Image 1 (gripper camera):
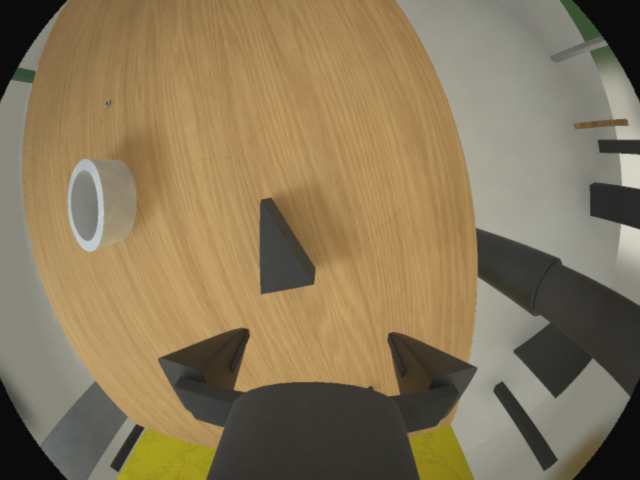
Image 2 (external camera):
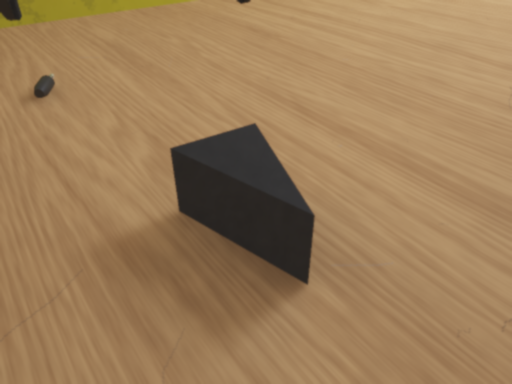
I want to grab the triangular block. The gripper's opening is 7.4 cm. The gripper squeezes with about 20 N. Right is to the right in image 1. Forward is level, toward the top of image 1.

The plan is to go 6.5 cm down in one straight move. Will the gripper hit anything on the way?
Yes.
